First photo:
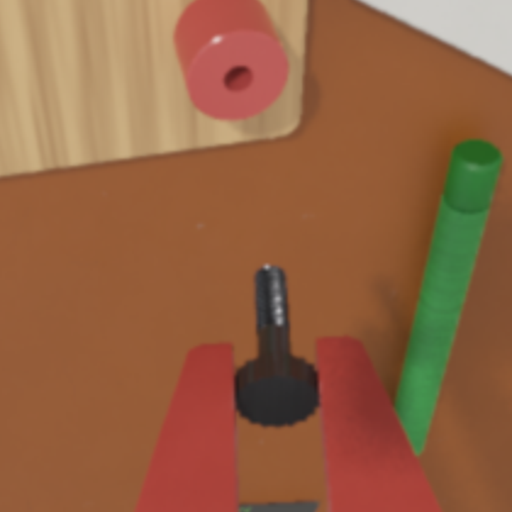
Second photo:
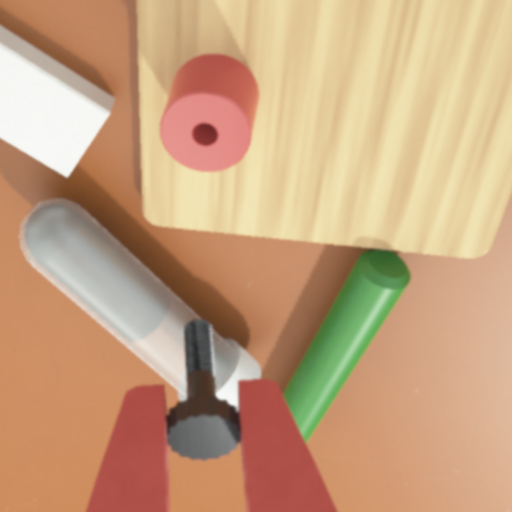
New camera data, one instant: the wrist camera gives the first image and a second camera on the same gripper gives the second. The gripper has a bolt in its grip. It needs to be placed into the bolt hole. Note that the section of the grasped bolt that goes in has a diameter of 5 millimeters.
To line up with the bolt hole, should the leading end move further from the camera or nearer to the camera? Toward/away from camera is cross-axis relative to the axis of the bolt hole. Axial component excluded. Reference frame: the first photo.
Further
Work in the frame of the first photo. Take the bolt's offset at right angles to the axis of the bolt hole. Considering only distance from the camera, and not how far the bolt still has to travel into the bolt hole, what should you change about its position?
Move it farther from the camera
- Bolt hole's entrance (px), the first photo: [238, 78]
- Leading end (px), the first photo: [270, 275]
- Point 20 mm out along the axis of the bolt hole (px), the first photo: [262, 144]
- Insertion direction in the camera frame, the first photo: [-0.18, -0.76, 0.63]
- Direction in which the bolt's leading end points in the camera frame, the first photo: [0.01, -0.78, 0.63]
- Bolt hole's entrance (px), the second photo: [205, 134]
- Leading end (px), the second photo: [197, 328]
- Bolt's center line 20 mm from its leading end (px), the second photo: [202, 418]
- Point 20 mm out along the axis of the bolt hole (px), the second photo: [190, 193]
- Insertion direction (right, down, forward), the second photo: [0.20, -0.77, 0.61]
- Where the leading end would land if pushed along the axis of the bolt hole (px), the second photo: [235, 146]
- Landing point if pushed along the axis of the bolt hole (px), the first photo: [203, 72]
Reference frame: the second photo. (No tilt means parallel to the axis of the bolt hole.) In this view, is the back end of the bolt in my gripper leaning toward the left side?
No
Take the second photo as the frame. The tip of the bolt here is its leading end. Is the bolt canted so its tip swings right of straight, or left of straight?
Left
